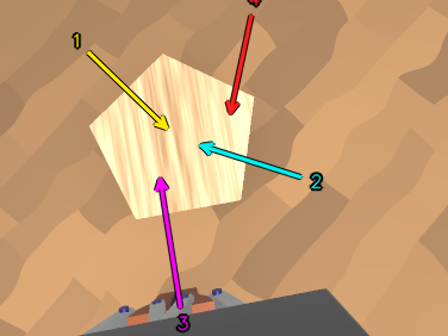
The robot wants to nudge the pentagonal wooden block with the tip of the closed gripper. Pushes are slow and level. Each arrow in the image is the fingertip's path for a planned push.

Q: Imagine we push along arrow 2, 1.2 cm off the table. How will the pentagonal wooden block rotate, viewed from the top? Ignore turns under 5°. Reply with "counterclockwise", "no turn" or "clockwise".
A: no turn
